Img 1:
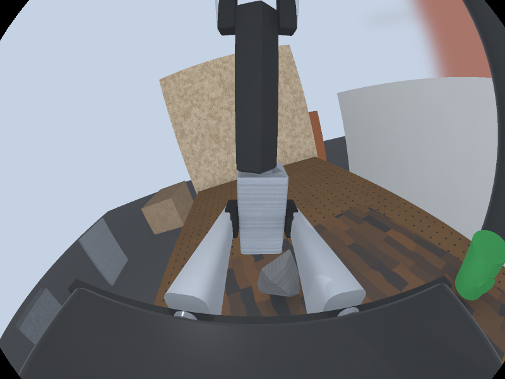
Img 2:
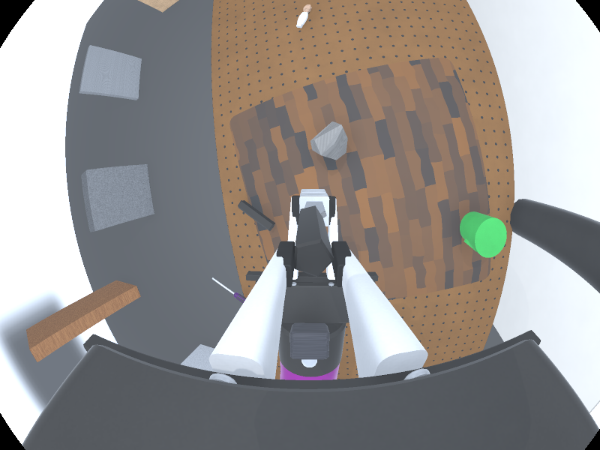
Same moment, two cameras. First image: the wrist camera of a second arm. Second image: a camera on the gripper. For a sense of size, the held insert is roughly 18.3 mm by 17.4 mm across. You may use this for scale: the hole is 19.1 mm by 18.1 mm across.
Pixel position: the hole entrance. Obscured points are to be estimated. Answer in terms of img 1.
[261, 169]
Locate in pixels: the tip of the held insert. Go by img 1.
[255, 168]
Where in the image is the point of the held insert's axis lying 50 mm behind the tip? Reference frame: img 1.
[255, 57]
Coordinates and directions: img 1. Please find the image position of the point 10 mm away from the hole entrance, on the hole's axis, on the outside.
[262, 148]
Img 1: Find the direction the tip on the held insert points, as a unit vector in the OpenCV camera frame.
[0.00, 0.91, 0.42]
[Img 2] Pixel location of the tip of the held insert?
[310, 216]
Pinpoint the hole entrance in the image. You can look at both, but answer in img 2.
[314, 211]
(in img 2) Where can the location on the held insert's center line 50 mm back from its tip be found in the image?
[311, 239]
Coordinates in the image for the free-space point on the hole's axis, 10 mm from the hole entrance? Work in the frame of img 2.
[314, 215]
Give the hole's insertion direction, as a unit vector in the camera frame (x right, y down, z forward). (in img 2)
[0.01, -0.32, 0.95]
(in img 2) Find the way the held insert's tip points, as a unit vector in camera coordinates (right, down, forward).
[0.01, -0.30, 0.95]
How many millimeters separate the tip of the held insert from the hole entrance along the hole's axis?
1.5 mm
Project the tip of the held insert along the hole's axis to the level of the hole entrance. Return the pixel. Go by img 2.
[310, 216]
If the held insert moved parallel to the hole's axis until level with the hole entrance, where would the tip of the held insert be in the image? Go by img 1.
[255, 171]
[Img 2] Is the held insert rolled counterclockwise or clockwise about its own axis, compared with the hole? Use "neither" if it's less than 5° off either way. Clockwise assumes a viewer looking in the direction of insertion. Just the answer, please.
counterclockwise
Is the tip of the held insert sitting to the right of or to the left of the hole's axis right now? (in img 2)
left
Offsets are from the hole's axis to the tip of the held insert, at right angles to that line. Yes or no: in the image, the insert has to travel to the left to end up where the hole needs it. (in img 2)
No
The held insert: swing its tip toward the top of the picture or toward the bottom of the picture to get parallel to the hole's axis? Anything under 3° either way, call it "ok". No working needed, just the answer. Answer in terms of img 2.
ok
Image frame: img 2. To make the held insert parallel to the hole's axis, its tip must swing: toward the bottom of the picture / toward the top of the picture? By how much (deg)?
up, 1°
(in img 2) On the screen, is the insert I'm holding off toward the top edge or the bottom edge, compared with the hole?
bottom
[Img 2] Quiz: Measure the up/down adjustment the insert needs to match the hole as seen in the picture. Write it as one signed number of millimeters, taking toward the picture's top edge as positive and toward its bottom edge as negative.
+3.5 mm
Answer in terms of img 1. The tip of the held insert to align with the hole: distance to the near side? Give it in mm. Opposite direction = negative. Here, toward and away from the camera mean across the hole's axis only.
-3.6
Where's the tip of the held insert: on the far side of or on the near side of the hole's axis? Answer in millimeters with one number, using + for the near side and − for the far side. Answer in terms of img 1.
3.6
